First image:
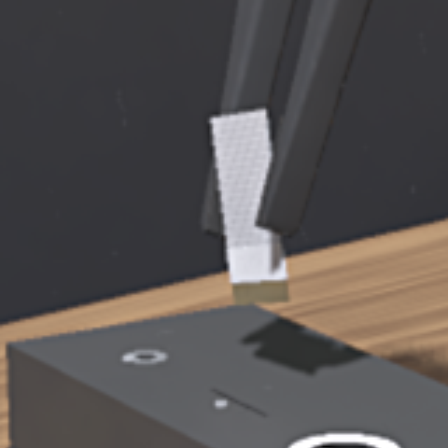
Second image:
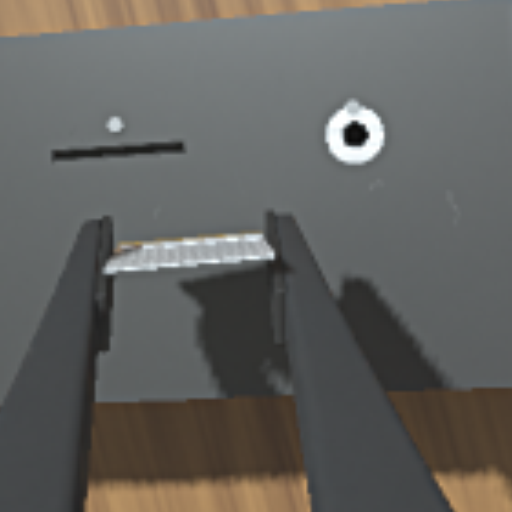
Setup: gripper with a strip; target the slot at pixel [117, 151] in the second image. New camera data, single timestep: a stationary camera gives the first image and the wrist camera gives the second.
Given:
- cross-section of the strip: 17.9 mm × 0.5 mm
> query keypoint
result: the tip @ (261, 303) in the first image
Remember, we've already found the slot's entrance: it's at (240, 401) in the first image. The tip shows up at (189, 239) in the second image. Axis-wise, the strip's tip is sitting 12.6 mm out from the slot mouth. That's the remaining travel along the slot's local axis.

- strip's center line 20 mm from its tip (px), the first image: (247, 188)
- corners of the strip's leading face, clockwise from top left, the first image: (234, 305), (237, 304), (289, 302), (286, 302)
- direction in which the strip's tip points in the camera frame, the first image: [0.13, 0.99, 0.07]
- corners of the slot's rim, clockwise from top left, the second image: (53, 152), (182, 143), (183, 150), (53, 159)
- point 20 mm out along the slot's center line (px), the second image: (70, 154)
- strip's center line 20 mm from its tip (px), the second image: (189, 253)
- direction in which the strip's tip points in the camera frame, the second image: [-0.07, -0.04, 1.00]
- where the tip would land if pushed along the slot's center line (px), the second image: (212, 232)
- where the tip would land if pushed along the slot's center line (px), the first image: (262, 373)
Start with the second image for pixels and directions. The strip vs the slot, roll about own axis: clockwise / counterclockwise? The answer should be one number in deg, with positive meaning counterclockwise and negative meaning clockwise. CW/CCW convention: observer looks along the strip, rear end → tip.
+0.7
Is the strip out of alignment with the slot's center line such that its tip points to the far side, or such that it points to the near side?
far side
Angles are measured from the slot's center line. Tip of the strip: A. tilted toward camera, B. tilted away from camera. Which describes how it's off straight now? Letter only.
B
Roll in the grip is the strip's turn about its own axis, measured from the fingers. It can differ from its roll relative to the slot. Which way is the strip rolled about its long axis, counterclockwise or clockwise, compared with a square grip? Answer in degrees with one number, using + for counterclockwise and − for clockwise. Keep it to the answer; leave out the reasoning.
+3.0
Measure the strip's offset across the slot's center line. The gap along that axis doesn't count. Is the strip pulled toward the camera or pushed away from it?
pulled
